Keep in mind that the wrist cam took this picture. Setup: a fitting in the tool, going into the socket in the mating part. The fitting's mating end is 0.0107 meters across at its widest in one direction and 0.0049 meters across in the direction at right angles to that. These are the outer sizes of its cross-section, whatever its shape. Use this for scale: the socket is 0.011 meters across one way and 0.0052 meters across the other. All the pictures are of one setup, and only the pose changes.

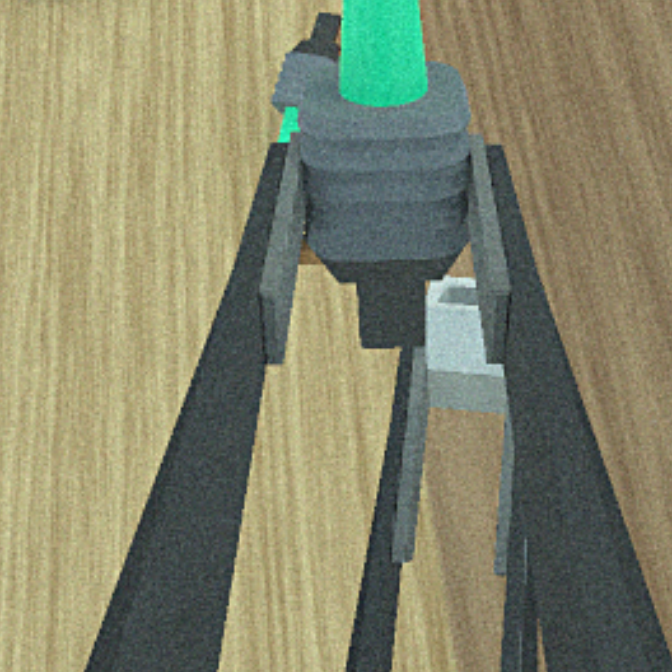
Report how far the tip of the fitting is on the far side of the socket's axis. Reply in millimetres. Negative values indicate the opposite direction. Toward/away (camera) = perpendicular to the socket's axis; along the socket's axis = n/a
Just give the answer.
-13.1
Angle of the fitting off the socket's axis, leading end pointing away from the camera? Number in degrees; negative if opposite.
0
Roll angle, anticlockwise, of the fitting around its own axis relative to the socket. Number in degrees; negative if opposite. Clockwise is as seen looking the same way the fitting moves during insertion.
+12
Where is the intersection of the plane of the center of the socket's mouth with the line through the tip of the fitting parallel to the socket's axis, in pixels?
[394, 346]
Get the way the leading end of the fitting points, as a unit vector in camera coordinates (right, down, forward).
[0.00, 0.87, 0.50]

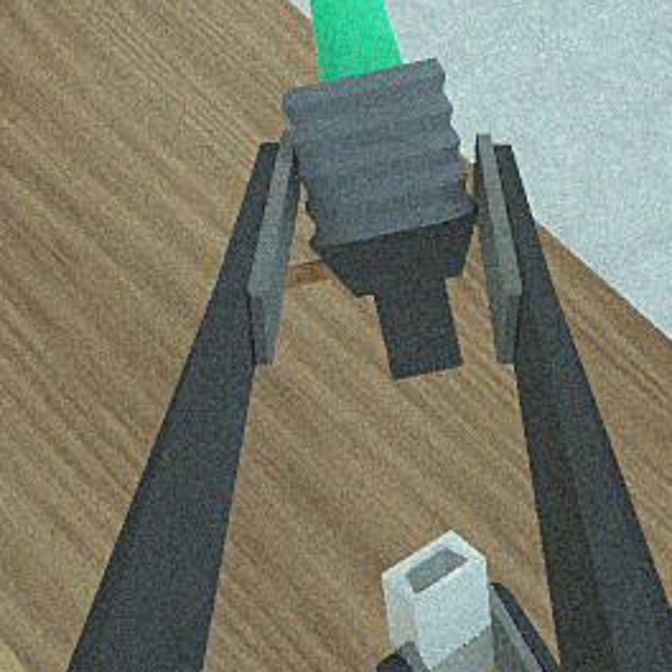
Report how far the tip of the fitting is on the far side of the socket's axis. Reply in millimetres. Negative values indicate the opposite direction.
-3.4
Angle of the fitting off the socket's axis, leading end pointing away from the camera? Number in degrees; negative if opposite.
-12
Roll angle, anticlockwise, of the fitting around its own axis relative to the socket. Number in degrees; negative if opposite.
-36
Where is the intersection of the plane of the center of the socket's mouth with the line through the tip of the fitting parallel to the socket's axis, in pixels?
[450, 578]
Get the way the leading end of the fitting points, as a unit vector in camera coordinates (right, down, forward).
[0.21, 0.97, 0.12]

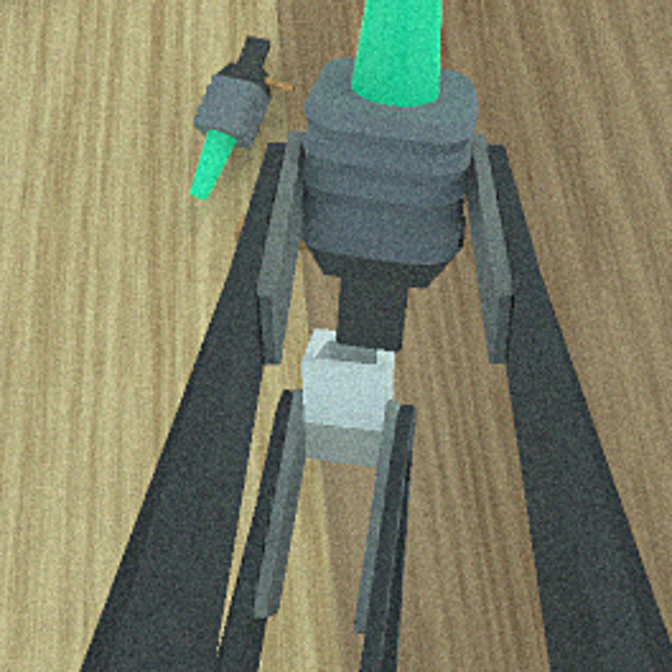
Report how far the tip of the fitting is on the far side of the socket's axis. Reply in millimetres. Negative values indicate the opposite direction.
-11.1
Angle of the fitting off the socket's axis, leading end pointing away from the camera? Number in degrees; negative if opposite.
+1
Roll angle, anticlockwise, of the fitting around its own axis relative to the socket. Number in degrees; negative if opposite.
+3
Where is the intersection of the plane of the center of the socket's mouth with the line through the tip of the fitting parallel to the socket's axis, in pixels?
[370, 392]
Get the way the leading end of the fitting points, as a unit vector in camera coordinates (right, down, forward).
[-0.12, 0.87, 0.48]

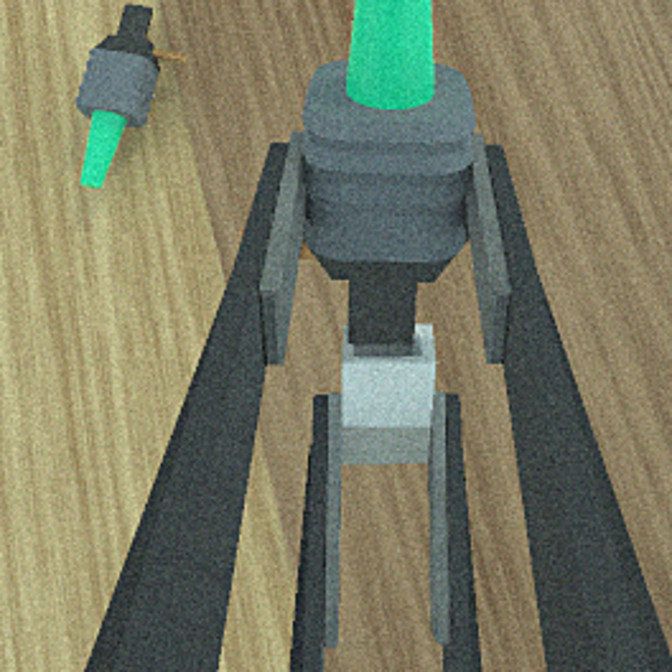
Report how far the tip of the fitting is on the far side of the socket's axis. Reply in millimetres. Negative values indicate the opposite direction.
+0.5
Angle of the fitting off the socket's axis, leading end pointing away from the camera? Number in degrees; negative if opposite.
0
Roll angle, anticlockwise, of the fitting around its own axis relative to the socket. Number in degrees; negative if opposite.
-2
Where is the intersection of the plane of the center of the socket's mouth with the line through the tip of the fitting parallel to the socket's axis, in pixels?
[380, 341]
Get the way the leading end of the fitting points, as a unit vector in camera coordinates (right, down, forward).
[-0.06, 0.85, 0.52]

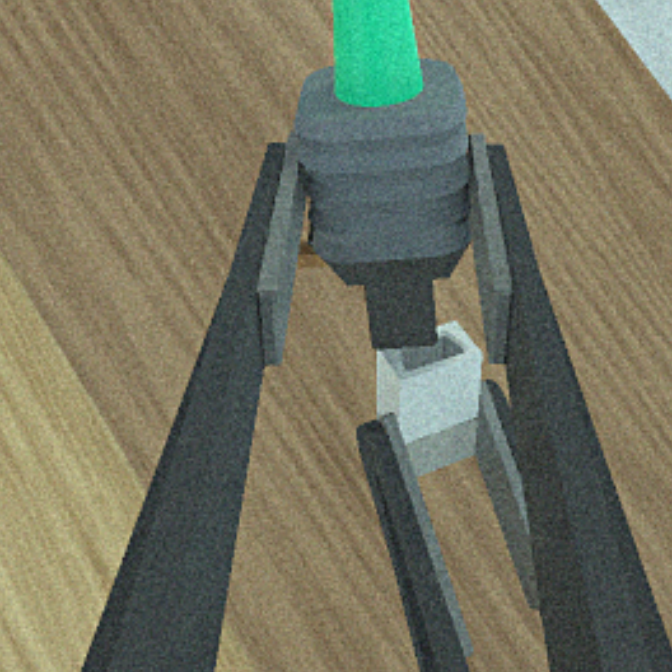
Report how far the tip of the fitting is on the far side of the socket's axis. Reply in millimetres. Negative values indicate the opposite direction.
-0.2
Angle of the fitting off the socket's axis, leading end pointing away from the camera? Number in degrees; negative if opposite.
0
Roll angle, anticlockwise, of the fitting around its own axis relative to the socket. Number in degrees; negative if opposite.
-25
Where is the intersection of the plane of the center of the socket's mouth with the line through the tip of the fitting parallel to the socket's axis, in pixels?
[404, 349]
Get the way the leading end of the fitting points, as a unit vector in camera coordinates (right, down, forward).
[0.06, 0.87, 0.49]

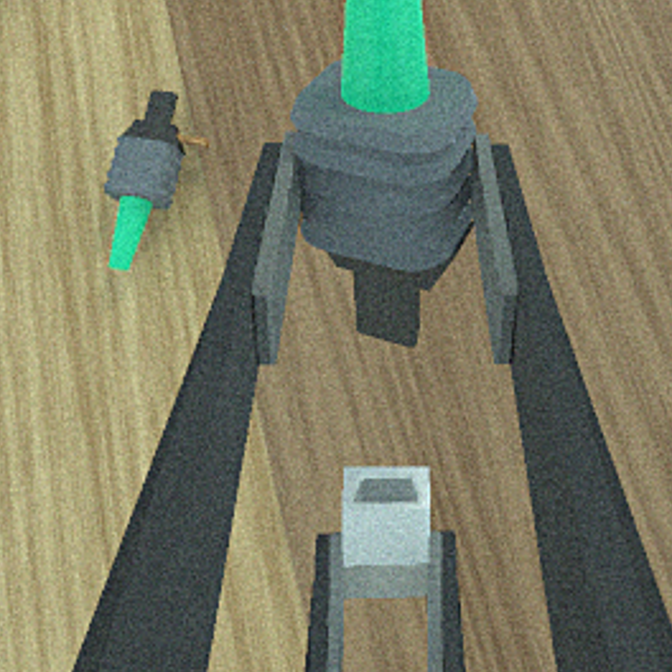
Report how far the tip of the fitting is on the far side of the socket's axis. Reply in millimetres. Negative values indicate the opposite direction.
+8.4
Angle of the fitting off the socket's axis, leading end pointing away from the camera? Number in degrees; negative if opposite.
+3
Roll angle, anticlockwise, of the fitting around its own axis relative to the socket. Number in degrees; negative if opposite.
-23
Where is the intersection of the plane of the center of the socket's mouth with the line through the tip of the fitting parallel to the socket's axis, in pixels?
[389, 450]
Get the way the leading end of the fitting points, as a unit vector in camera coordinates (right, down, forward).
[-0.01, 0.84, 0.55]

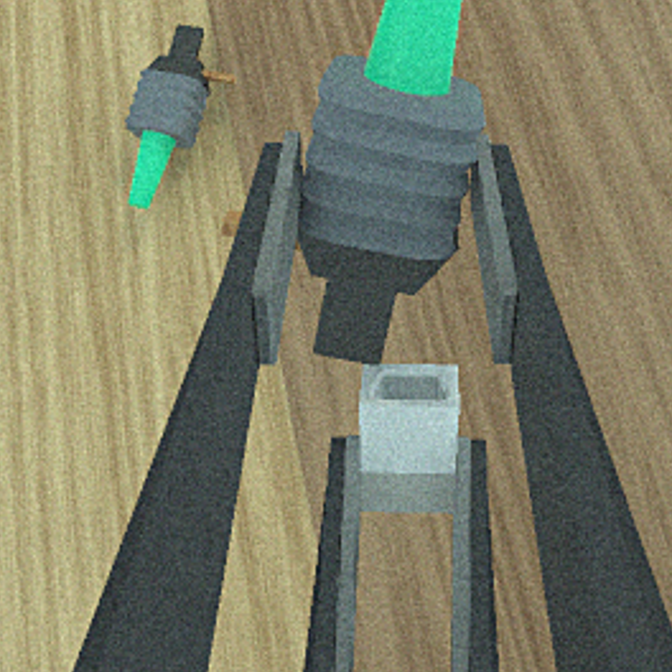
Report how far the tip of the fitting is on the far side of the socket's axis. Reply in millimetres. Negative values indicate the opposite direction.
+5.3
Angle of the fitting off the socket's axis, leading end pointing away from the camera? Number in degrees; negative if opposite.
-10
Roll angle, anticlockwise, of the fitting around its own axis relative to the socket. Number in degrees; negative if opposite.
-1
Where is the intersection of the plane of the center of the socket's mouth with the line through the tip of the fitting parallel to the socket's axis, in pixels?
[347, 361]
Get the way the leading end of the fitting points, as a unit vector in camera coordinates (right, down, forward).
[-0.22, 0.92, 0.33]

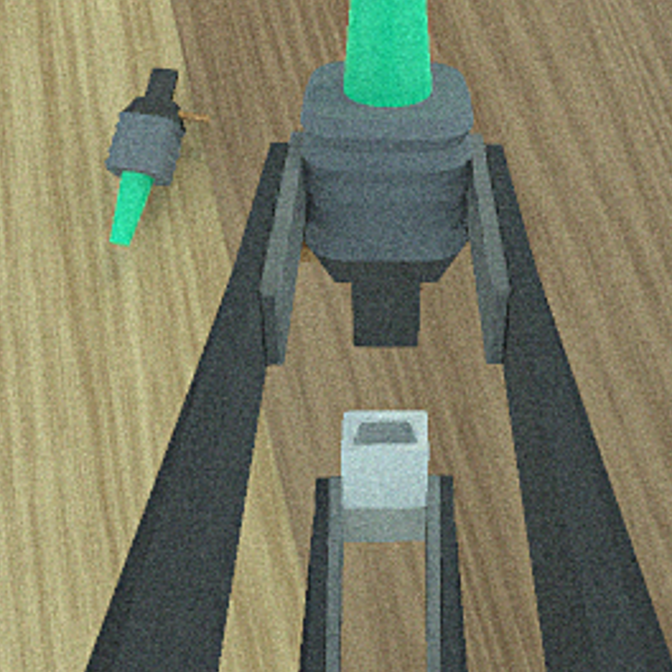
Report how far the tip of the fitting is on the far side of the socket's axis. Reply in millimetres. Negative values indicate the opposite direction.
0.0
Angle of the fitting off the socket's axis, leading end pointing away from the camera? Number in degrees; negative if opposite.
0
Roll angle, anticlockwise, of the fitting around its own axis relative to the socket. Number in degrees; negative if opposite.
0
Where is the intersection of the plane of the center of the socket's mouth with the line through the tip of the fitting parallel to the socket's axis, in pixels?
[385, 430]
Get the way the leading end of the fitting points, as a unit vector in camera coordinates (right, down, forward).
[-0.04, 0.87, 0.50]
